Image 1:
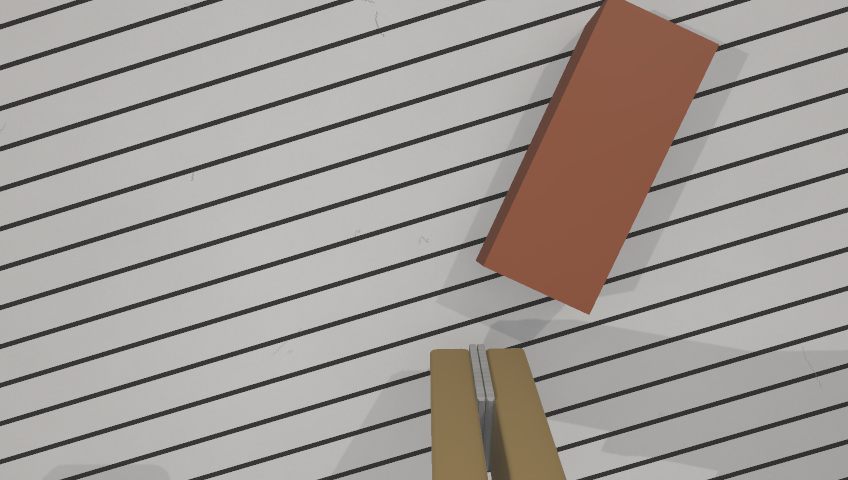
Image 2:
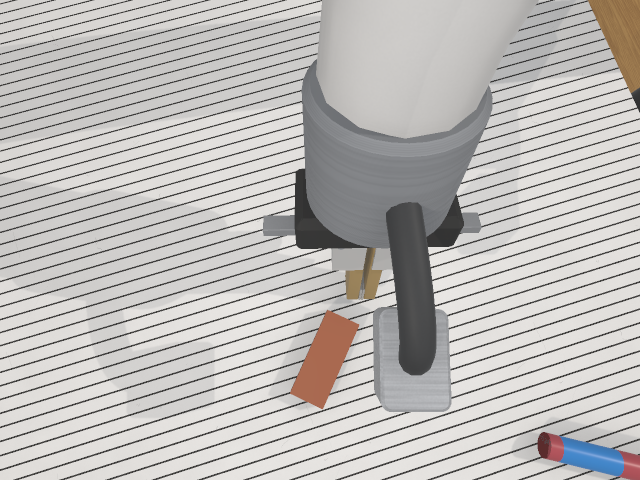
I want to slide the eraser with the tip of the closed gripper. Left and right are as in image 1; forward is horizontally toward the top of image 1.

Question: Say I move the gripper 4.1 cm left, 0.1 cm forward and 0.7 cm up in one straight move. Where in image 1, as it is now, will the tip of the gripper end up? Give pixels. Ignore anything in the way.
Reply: (274, 385)

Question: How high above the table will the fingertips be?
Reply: 1.5 cm

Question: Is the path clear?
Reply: Yes.
